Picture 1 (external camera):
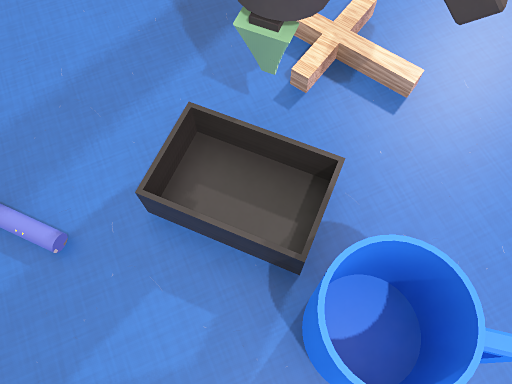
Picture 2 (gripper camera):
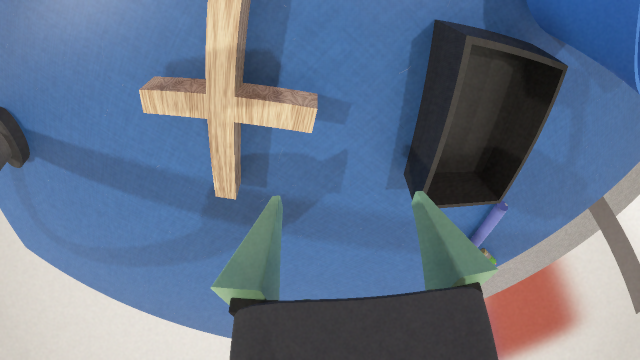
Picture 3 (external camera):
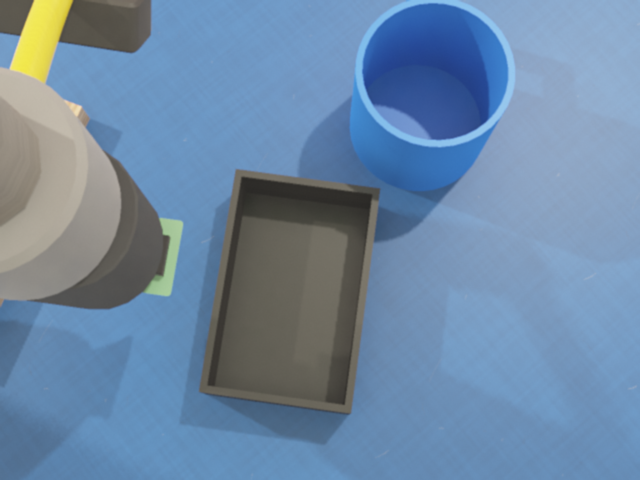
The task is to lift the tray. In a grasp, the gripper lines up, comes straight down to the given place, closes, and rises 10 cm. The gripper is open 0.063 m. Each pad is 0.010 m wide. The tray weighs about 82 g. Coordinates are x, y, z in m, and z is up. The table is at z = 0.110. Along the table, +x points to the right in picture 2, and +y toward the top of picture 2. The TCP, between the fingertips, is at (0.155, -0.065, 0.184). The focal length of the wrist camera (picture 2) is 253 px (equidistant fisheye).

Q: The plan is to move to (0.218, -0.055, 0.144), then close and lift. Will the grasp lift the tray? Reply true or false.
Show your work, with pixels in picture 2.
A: Open fingertips: (398, 136) and (486, 138)
Their height above the table: 0.034 m
Way in: clear.
The fingers overlap it by 0.005 m from their tips.
Width at the pads: 0.003 m
Once gripped, the pads press on it head-on.
Weight: about 82 g
Center of mass: (477, 122), 0.040 m horizontally from the middle of where it's gripped
The pads can hold that.
Answer: true

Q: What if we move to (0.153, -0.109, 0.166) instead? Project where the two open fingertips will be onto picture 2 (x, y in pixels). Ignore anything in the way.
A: (289, 224) and (385, 220)

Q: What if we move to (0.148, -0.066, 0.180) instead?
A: (267, 196) and (396, 192)

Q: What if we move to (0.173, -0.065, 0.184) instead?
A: (320, 201) and (446, 196)
